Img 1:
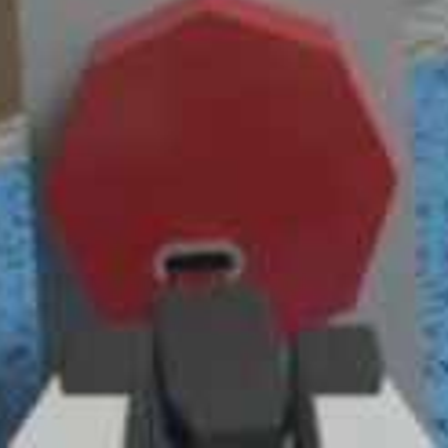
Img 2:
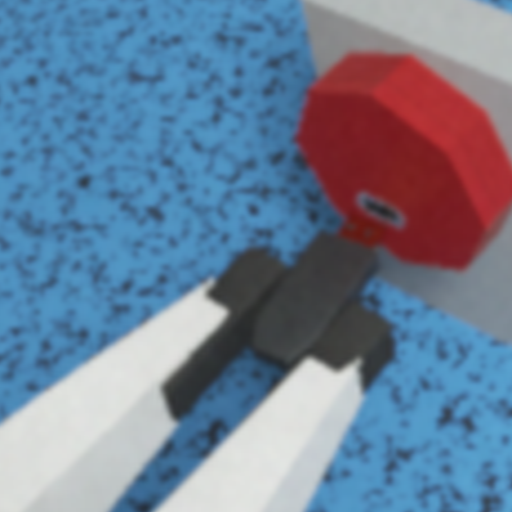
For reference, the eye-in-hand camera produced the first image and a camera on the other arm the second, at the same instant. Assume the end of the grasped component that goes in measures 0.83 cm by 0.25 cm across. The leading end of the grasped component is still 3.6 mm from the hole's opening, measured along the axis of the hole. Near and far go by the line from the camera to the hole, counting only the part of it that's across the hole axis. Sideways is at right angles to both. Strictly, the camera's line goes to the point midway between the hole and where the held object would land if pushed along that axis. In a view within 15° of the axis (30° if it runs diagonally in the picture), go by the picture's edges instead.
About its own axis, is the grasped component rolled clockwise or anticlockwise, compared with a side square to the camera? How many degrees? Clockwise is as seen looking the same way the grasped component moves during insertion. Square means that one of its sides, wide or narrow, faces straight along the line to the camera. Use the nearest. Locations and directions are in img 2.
Unclear from this view: probably between 22.0 degrees anticlockwise and 69.0 degrees anticlockwise. A closer look or another angle would help.
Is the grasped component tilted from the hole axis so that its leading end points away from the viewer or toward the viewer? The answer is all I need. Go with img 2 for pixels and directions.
Away
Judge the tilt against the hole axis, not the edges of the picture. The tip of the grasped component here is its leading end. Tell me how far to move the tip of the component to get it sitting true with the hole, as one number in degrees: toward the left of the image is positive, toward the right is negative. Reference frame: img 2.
-6.1°
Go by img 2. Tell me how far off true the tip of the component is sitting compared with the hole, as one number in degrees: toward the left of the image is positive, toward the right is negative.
6.1°
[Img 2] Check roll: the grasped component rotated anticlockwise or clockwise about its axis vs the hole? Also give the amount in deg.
3.3 degrees clockwise
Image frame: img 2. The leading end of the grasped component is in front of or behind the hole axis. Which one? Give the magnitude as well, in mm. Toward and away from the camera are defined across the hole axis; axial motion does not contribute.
0.3 mm behind
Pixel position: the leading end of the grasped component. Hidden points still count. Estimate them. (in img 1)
[197, 279]
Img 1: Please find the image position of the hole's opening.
[198, 264]
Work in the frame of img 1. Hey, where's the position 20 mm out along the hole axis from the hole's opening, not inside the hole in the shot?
[196, 347]
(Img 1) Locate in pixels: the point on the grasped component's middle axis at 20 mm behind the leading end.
[217, 365]
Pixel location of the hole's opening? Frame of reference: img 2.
[380, 209]
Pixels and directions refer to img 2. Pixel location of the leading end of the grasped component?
[368, 222]
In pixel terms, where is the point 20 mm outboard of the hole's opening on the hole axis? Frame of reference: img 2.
[315, 279]
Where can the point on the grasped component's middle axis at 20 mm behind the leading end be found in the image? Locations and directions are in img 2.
[314, 298]
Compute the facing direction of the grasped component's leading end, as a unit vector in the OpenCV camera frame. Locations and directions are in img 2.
[0.43, -0.74, 0.51]
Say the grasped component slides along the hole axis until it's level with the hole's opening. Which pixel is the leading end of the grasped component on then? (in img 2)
[380, 210]
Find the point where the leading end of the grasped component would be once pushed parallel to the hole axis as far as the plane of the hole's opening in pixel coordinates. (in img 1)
[197, 265]
